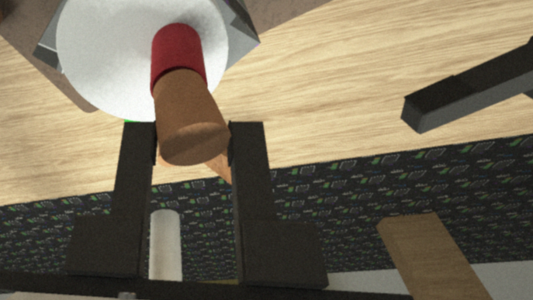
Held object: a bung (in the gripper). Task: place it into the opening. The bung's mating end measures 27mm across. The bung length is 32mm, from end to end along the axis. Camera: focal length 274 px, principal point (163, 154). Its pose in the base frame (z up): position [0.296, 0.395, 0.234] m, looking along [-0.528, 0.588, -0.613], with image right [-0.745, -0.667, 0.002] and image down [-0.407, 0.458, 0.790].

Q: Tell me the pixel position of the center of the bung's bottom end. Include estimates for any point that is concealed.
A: (178, 90)
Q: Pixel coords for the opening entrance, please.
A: (178, 89)
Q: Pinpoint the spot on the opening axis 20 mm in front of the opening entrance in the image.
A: (180, 116)
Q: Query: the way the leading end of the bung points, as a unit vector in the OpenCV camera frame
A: [-0.18, -0.82, 0.55]
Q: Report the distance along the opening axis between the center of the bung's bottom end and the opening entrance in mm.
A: 12.5 mm
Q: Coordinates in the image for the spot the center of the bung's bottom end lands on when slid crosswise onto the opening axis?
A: (179, 105)
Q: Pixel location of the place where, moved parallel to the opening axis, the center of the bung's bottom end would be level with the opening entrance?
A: (177, 74)
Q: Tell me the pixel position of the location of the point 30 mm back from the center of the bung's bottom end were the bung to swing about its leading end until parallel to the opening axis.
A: (181, 140)
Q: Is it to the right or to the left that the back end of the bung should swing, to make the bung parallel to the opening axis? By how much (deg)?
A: left, 10°
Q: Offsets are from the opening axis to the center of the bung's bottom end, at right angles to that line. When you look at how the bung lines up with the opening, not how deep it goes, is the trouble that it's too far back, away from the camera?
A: No
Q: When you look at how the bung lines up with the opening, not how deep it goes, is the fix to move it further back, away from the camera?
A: Yes
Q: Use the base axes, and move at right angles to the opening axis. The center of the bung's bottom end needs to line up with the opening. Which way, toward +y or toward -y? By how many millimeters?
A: +y, 6.1 mm
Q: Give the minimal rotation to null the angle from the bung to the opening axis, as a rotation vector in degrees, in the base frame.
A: [-4, 10, 0]
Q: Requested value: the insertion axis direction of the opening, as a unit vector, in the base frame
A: [0.00, 0.00, -1.00]
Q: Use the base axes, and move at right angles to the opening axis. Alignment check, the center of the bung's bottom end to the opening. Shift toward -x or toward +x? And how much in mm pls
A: -x, 6.7 mm
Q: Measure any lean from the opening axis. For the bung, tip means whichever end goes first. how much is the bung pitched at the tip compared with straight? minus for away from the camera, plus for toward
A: +5°
